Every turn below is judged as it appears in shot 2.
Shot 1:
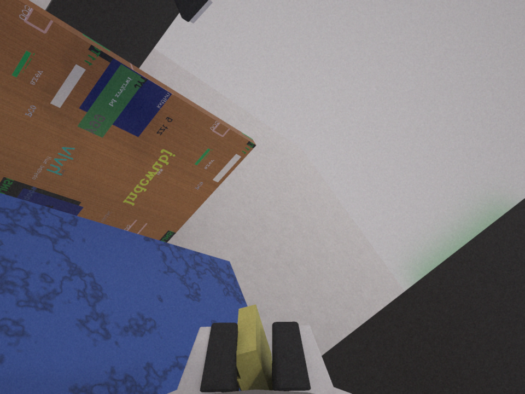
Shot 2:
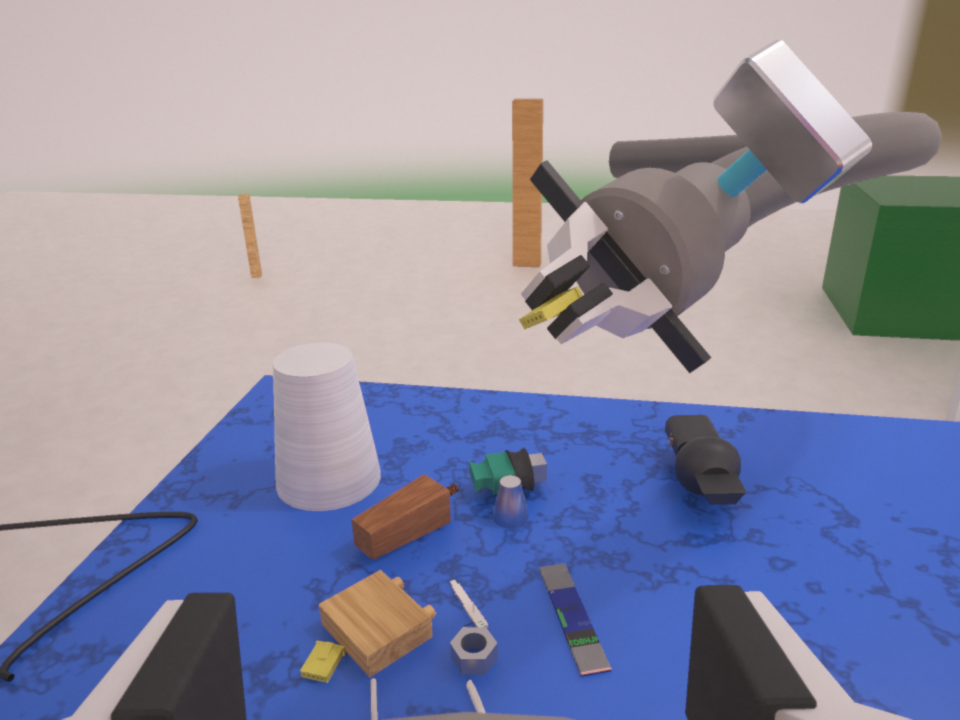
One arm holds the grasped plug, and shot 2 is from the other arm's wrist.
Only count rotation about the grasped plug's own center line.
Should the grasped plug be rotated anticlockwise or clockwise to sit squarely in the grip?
anticlockwise

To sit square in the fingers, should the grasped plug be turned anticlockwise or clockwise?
anticlockwise
